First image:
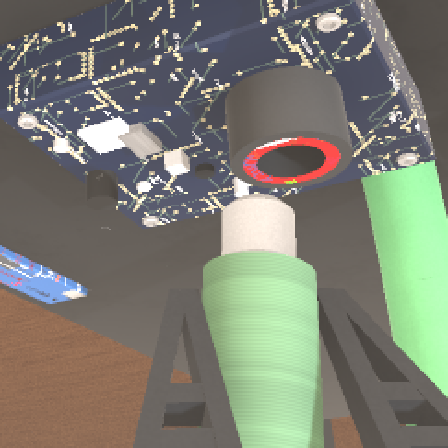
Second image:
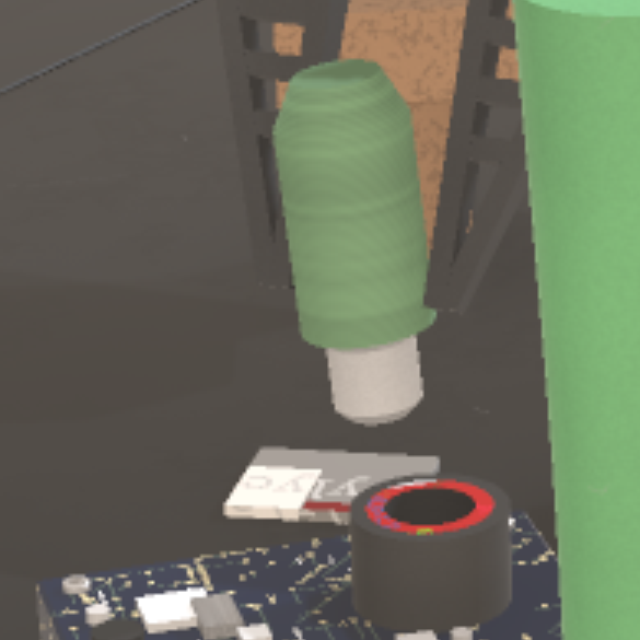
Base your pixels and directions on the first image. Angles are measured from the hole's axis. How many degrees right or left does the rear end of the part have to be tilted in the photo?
5.4° right.

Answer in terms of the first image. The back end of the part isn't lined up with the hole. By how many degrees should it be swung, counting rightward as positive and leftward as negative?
+5.4°

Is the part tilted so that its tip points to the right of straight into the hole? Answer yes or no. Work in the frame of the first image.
yes

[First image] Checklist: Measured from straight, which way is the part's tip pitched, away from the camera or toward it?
The tip is pitched 1.9° away from the camera.

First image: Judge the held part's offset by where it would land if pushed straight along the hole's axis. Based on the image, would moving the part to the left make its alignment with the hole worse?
Yes

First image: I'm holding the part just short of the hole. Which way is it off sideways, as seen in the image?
Left.

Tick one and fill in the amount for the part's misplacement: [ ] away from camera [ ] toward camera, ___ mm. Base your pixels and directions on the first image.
Toward camera, 7.0 mm

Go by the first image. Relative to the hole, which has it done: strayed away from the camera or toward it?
toward
